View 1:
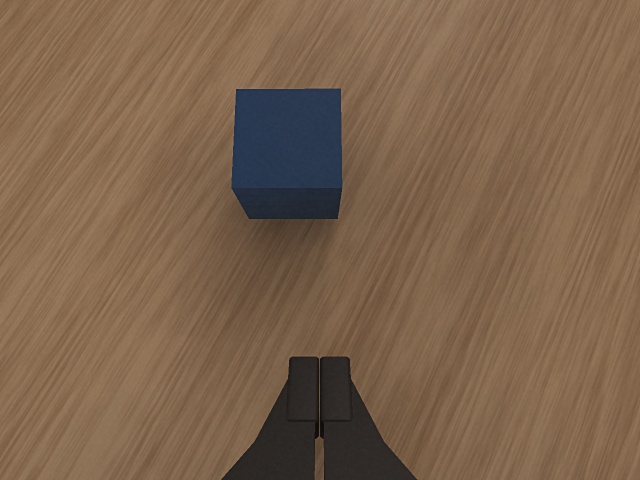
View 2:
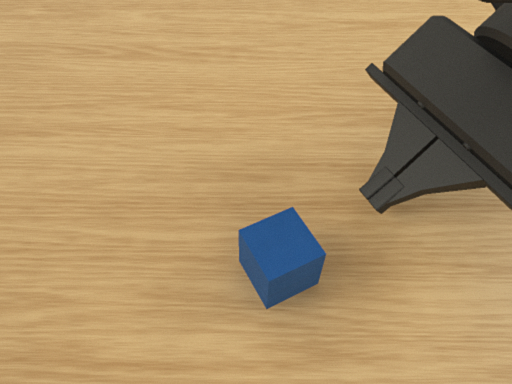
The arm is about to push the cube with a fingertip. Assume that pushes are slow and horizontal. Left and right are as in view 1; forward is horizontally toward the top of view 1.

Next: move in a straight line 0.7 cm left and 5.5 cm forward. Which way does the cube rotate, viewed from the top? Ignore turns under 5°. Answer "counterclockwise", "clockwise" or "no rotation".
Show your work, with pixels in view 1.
The push goes from (319, 365) to (297, 189).
In view 1, it goes mostly up.
The center of mass is at (291, 159).
The push's line passes through the center of mass.
Pushing up, through the center of mass, slides it with almost no turn.
Answer: no rotation
